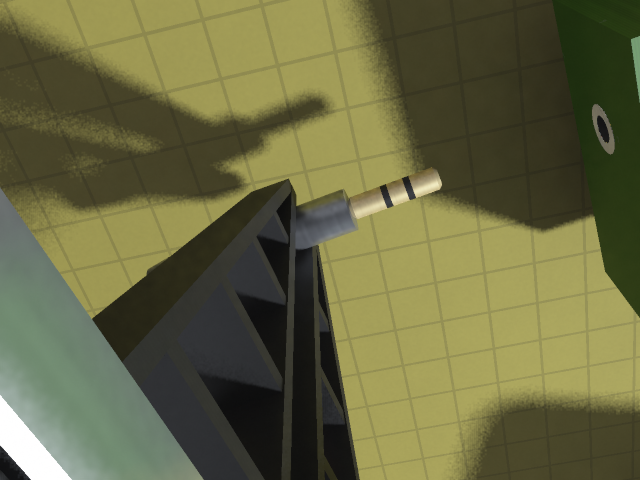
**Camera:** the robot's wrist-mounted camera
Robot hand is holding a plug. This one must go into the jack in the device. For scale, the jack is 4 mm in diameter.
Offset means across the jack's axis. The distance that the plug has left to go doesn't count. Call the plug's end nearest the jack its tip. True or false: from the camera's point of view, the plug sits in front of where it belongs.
False
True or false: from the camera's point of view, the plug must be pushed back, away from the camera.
False
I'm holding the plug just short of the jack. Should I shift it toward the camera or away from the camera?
I should shift it toward the camera.
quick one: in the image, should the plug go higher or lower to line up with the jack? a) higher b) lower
b
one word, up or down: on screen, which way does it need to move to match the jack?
down
